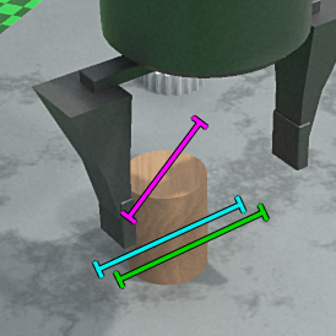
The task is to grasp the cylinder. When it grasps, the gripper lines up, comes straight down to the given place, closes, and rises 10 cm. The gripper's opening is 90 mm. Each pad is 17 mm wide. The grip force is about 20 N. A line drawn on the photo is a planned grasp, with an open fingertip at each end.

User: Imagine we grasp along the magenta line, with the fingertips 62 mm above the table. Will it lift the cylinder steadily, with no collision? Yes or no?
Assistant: No
